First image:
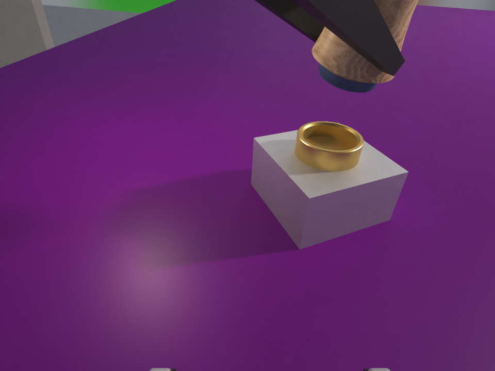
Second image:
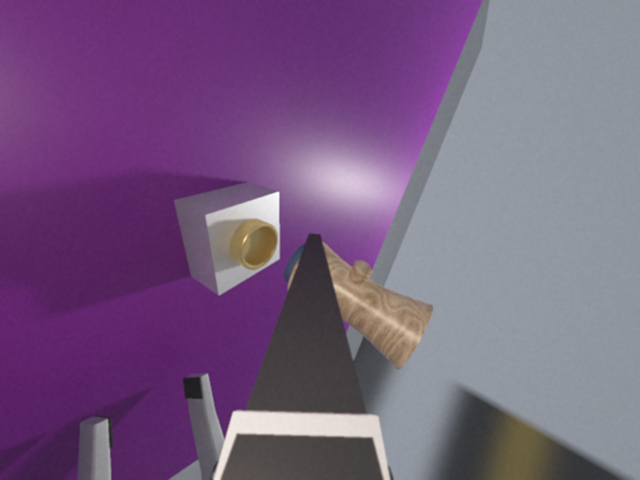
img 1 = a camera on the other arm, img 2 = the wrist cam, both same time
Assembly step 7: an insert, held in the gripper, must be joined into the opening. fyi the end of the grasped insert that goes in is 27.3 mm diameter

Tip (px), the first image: (346, 77)
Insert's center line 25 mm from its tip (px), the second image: (330, 283)
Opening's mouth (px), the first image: (330, 135)

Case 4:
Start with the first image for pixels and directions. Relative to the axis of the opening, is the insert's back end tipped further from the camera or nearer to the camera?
Nearer
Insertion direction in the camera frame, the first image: [-0.04, 0.80, 0.60]

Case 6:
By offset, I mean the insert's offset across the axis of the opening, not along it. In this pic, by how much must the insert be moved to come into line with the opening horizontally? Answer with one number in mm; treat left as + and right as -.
+1.8 mm

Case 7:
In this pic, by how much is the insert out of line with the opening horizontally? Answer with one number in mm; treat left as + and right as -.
-1.8 mm
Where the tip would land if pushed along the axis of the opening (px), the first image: (334, 134)

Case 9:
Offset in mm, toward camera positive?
-1.5 mm

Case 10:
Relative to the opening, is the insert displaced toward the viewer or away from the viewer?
Away from the viewer
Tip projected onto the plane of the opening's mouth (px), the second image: (263, 245)
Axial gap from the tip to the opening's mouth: 29.2 mm
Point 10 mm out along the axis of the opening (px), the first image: (334, 117)
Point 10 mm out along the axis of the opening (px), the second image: (272, 252)
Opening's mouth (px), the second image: (261, 246)
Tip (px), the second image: (297, 261)
